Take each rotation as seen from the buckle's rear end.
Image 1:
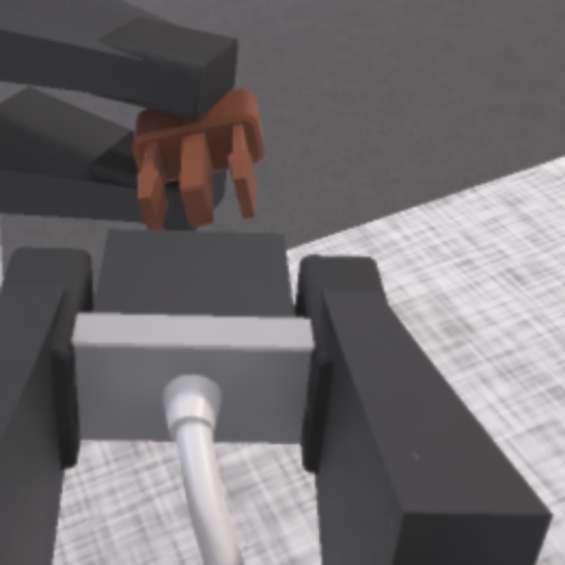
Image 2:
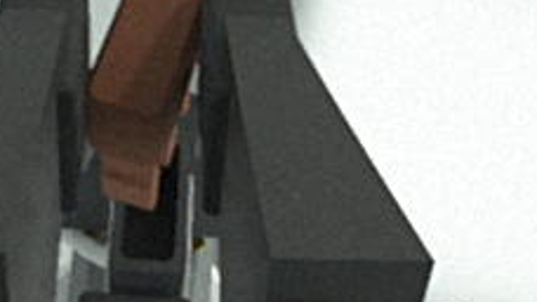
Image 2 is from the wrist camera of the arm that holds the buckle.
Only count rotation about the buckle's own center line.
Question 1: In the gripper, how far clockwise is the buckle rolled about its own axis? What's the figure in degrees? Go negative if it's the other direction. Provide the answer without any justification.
17
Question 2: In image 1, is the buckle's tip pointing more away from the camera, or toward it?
toward
